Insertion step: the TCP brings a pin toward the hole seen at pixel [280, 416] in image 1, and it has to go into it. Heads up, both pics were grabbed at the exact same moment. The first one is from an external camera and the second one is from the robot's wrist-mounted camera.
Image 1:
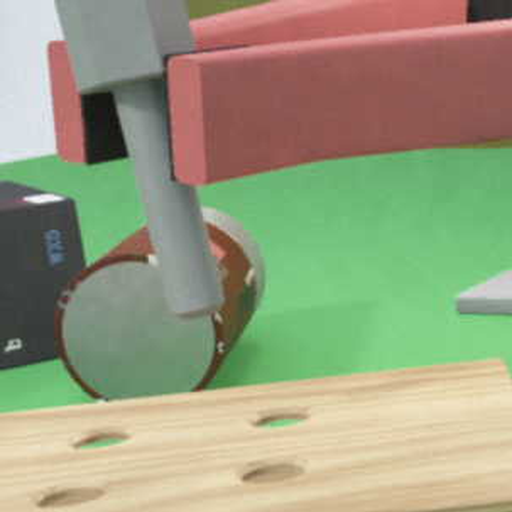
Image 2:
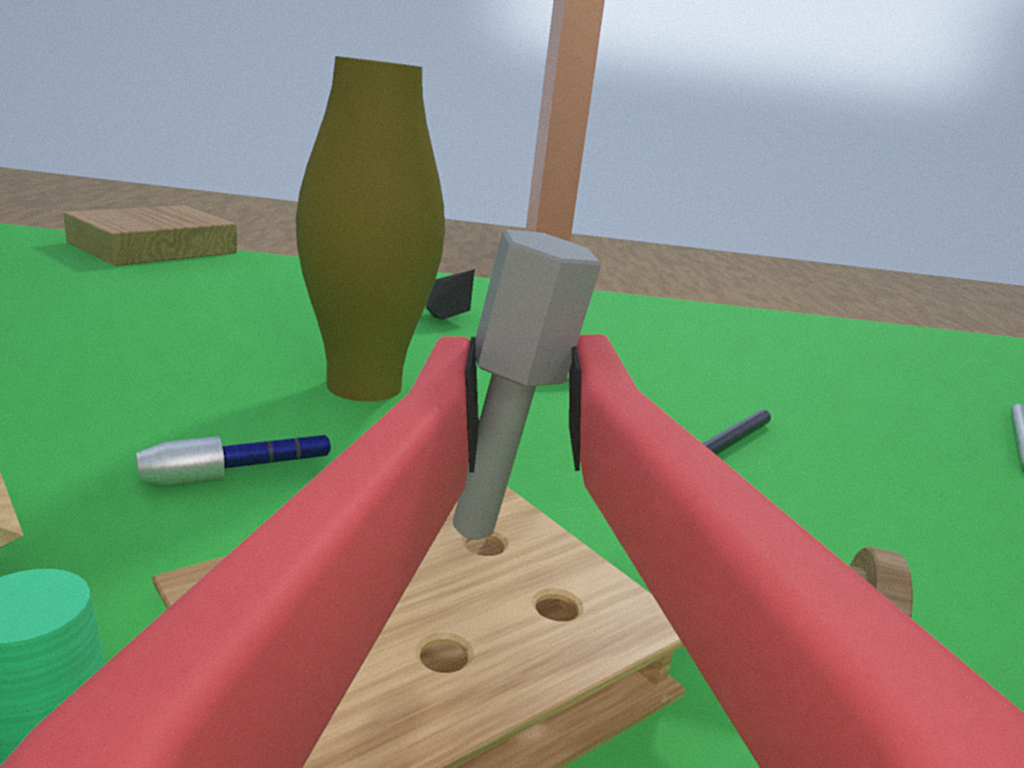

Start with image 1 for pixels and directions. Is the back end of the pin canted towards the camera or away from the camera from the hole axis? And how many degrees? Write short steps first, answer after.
If it were straight, the pin would be seen about 78° from end-on
It's seen about 84° from end-on
Its back end leans 84 - 78 = 6° away from the camera, so its lower end points towards the camera
Answer: Away, 6 degrees
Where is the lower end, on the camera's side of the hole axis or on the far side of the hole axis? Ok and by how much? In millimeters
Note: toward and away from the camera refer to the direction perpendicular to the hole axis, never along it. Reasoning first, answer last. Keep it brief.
Image 1: lower end at [199, 315], hole at [280, 416]
Image 2: lower end at [471, 531], hole at [444, 651]
Let g be the gap along the axis, d the offset away from image 1's camera, and s the offset to the right in image 1
s ≈ -9.4 mm
In image 1 it looks 15.9 mm out along the axis: 0.96 g + 0.28 d + 0.01 s = 15.9
In image 2 it looks 21.1 mm out along the axis: 0.75 g - 0.48 d - 0.45 s = 21.1
Solving: g = 18.5 mm, d = -6.3 mm
Answer: Camera's side, 6.3 mm
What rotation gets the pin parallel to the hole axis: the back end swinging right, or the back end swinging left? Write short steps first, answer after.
Lower end at [199, 315]
30 mm back along its center line: [145, 105]
If it were straight, that would be at [166, 102]
The difference has a component of 21.4 px left
At about 7.5 px/mm, that's 21.4 / 7.5 = 2.9 mm
Its back end leans asin(2.9 / 30) = 6° that way, so its lower end points right
Answer: Right
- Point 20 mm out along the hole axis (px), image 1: [262, 288]
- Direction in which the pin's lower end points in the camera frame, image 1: [0.19, 0.96, 0.22]
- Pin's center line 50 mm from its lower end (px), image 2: [545, 269]
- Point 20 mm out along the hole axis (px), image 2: [454, 557]
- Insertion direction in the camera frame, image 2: [-0.12, 0.92, 0.39]
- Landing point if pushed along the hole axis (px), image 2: [462, 613]
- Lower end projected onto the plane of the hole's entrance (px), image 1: [218, 437]
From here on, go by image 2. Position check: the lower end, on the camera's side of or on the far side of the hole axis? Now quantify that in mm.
Far side, 10.9 mm
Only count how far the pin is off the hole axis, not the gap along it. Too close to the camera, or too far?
Too far.
